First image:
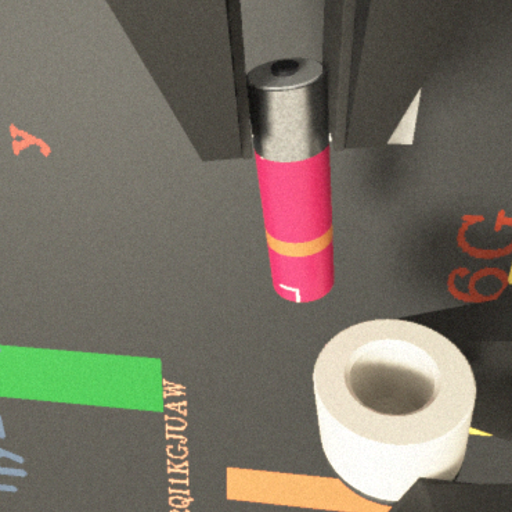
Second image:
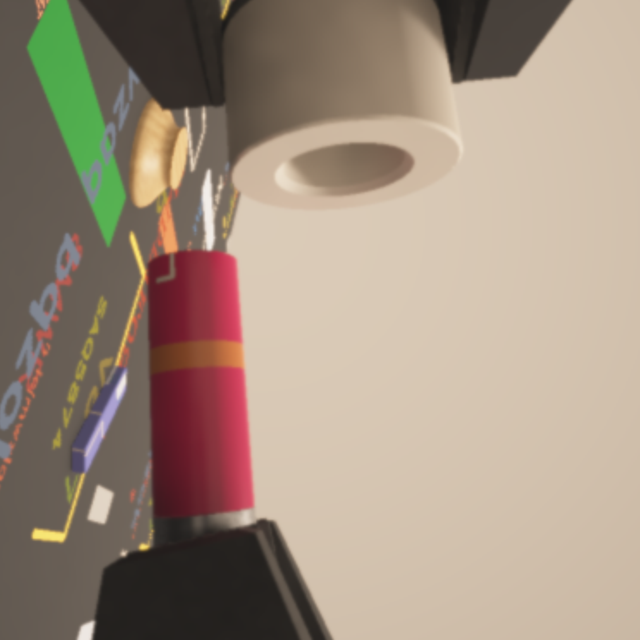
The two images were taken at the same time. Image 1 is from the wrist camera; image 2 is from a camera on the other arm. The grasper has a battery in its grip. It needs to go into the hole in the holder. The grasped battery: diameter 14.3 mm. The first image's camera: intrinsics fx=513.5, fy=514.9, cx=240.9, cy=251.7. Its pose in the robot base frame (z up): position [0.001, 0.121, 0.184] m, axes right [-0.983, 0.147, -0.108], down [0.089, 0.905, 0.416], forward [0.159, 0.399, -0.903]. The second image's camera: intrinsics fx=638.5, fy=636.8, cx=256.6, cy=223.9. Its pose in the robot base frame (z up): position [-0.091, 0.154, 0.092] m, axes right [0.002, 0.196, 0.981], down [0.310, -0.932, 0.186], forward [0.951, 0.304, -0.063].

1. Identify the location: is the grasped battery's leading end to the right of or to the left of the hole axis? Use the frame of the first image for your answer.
Left

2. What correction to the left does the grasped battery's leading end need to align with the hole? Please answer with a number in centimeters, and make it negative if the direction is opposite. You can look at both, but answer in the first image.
-1.75

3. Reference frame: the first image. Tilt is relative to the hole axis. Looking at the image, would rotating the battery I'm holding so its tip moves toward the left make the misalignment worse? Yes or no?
Yes

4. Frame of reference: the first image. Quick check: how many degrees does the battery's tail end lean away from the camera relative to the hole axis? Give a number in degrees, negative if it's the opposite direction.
-1

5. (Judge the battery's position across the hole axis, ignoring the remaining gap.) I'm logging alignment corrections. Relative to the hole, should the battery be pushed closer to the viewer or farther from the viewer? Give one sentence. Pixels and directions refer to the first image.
It should be pushed closer to the viewer.
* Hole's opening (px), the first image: (391, 375)
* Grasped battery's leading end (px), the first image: (303, 281)
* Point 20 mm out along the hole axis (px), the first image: (392, 306)
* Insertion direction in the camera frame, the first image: [0.17, 0.77, 0.62]
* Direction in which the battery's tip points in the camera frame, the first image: [0.14, 0.76, 0.64]
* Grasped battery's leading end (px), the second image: (192, 261)
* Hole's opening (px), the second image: (344, 172)
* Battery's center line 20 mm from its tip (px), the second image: (198, 391)
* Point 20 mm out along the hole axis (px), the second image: (360, 316)
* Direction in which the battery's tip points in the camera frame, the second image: [-0.08, -0.94, 0.34]
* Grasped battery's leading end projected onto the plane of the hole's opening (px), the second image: (191, 220)
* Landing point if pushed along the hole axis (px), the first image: (306, 302)
